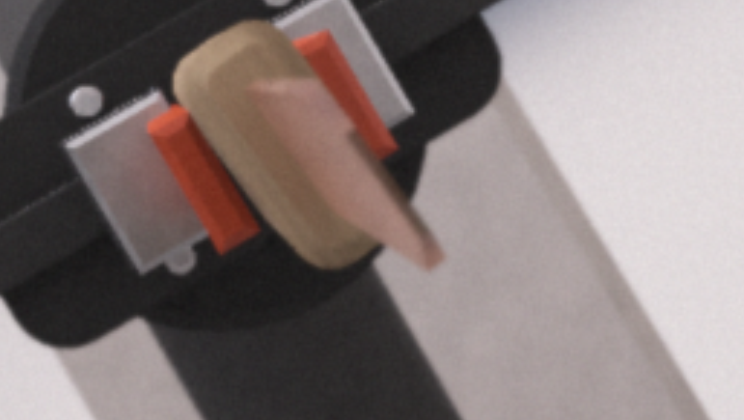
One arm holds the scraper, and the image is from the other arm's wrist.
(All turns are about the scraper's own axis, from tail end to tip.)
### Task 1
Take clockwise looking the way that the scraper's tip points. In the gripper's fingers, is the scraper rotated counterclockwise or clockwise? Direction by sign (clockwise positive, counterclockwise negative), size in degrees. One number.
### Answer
6
